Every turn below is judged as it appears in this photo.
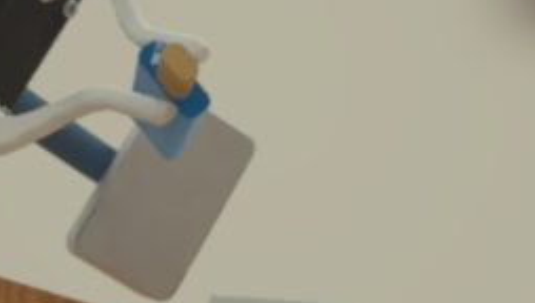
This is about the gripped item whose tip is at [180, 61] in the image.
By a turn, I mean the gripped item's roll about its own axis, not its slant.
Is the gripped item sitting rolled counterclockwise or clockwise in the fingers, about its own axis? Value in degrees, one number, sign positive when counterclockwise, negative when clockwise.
-22
